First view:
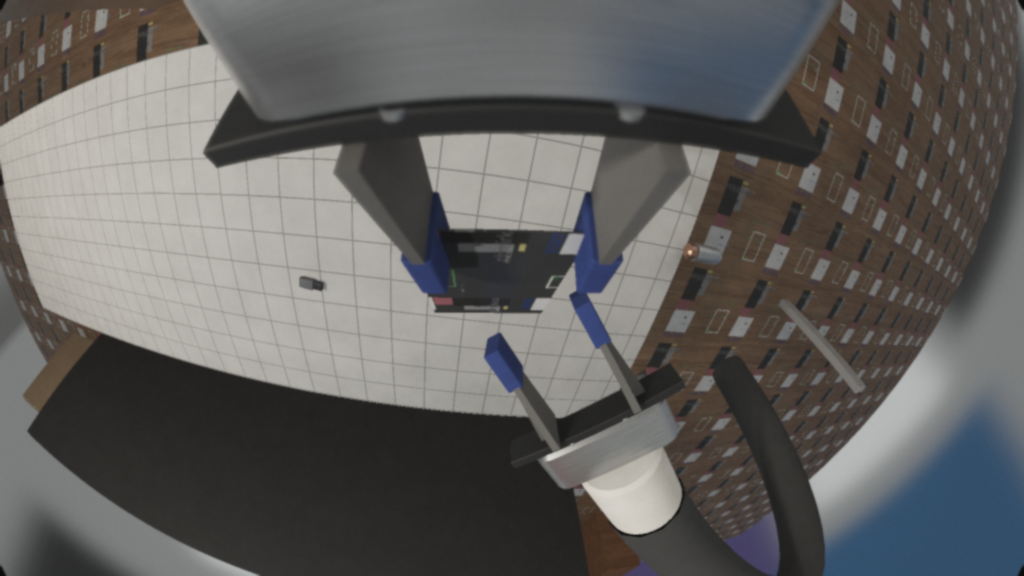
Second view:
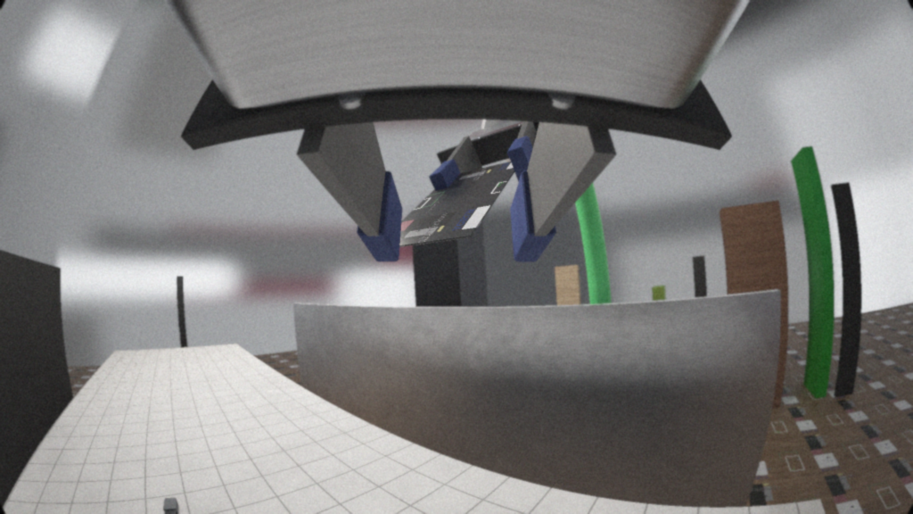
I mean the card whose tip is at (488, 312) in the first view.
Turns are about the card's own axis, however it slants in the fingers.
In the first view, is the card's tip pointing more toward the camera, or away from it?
Away

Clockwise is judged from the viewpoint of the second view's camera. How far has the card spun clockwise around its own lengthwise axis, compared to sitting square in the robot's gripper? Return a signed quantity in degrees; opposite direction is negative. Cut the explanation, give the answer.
1.4

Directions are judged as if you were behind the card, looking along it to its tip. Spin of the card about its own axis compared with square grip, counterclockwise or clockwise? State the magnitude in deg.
Counterclockwise, 1.4°

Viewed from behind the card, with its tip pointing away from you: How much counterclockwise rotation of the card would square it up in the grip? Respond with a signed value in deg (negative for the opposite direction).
-1.4
